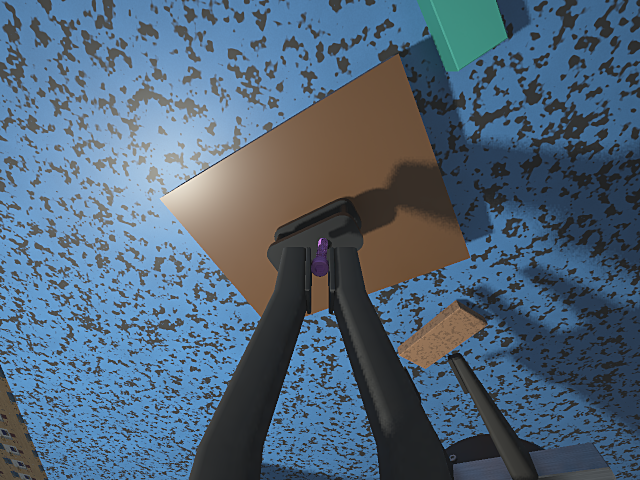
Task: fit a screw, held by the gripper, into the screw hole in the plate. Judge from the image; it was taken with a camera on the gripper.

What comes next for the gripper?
Swing the screw's rear end 11° away from the viewer, pivoting on its tip. Move the screw 2 mm to the right and 5 mm away from the viewer. Then slide it straight in.
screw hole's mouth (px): x=326, y=244
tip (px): x=323, y=241
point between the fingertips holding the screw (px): x=319, y=261
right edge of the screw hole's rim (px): x=332, y=245
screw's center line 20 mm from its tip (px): x=321, y=256
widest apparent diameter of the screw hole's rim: 11 px
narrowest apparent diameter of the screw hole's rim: 10 px
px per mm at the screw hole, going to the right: 1.8
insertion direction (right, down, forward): [0.07, -0.50, 0.86]
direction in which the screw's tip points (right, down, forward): [0.06, -0.33, 0.94]
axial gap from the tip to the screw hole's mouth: 5 mm
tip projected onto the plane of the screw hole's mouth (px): x=323, y=236
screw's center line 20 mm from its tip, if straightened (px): x=320, y=263
